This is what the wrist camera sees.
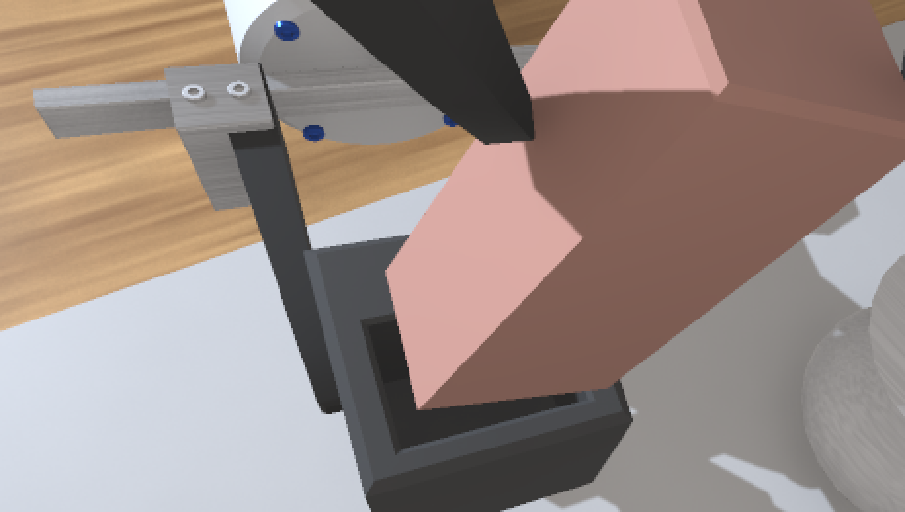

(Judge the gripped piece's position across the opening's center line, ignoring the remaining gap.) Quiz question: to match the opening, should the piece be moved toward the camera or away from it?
Away from it

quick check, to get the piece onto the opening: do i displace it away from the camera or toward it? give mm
away from the camera, 2.2 mm

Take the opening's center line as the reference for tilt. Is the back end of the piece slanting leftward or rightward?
It slants rightward.

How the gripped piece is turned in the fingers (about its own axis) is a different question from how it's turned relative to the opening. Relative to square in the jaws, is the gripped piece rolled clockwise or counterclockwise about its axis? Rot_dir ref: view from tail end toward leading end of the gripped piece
Counterclockwise

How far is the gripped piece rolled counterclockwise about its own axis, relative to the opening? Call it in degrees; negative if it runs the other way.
-2

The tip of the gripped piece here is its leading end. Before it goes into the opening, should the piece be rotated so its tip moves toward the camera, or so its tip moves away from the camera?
It should be rotated so its tip moves away from the camera.
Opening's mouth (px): (481, 361)
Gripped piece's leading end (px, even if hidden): (500, 336)
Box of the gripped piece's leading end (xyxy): [392, 280, 596, 404]
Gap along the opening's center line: 19.2 mm
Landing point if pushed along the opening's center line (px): (496, 374)
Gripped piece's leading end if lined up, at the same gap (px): (484, 322)
